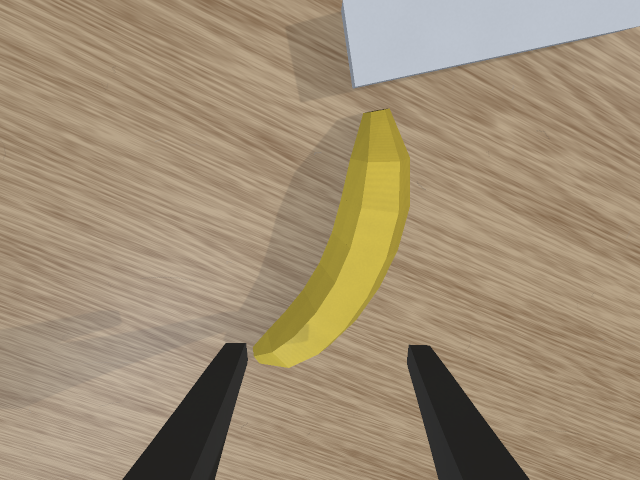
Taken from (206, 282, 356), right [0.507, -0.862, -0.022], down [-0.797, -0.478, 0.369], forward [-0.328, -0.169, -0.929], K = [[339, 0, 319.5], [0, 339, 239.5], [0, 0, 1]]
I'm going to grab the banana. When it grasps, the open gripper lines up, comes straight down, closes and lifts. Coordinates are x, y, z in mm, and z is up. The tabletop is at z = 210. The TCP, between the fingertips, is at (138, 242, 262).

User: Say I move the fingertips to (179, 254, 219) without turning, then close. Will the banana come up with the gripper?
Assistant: Yes
